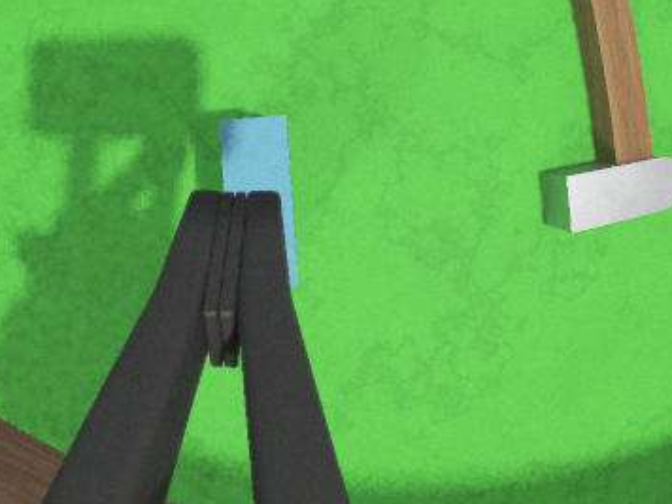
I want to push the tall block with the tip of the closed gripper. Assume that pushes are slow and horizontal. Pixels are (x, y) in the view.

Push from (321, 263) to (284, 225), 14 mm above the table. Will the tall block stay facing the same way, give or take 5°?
No
